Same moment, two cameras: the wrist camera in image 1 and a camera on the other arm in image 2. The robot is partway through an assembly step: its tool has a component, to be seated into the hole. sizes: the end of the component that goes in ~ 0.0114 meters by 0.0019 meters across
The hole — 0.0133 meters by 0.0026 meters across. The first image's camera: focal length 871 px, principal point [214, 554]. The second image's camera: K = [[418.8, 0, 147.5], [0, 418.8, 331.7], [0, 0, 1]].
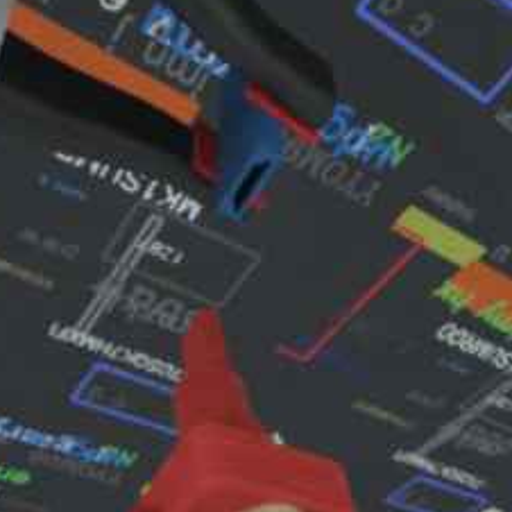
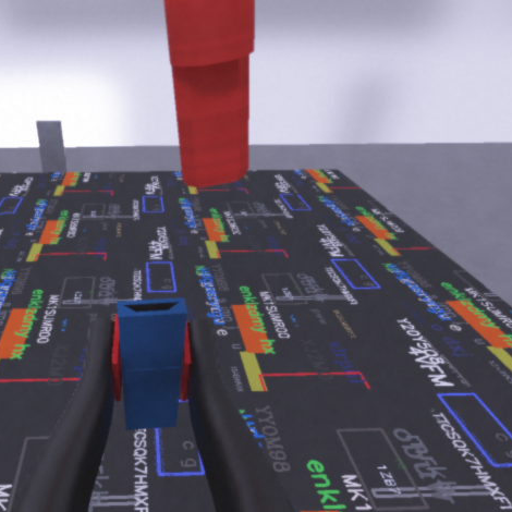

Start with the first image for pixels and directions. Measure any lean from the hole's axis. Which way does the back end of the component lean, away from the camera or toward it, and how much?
Toward the camera, 4 degrees.
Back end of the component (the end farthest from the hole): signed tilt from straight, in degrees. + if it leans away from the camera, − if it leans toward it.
-4°
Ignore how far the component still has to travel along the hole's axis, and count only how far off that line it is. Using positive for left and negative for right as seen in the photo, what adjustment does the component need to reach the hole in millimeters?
-8.9 mm
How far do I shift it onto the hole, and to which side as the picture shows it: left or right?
8.9 mm to the right
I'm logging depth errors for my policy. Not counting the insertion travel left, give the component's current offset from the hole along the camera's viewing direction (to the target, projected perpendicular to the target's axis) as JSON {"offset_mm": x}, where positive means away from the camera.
{"offset_mm": 7.2}
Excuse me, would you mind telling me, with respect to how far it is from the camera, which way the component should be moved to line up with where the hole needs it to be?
Nearer the camera
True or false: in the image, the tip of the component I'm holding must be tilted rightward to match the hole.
True
